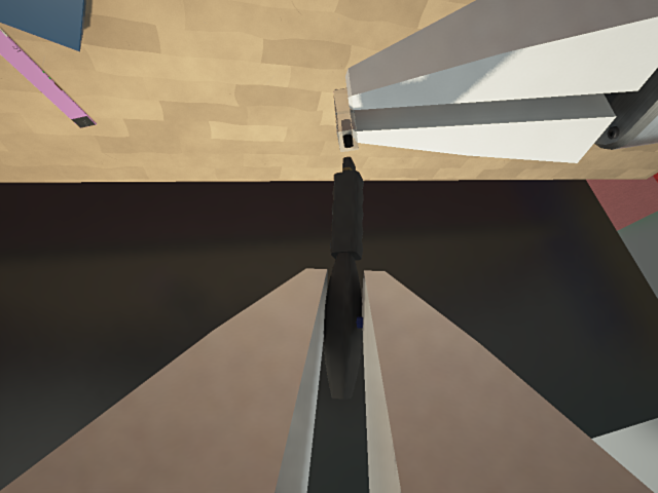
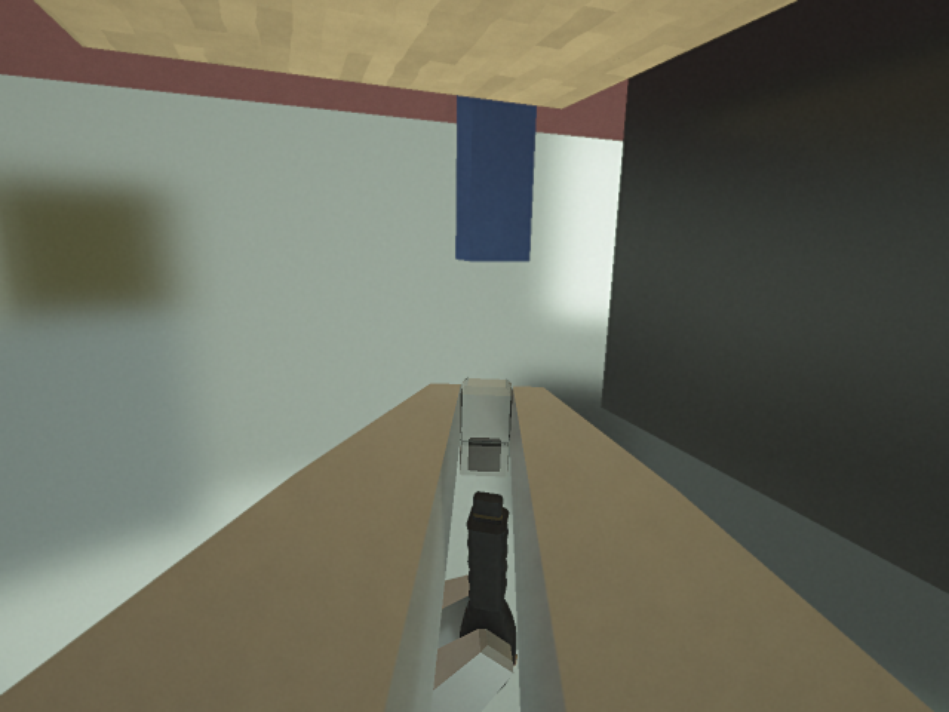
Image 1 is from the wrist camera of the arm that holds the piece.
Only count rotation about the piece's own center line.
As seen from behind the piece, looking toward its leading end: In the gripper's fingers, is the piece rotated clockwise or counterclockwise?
counterclockwise
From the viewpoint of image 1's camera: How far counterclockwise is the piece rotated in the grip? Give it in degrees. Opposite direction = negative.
+18
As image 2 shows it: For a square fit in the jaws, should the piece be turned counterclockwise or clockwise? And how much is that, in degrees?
18° counterclockwise
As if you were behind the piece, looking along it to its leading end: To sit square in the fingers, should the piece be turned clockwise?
yes
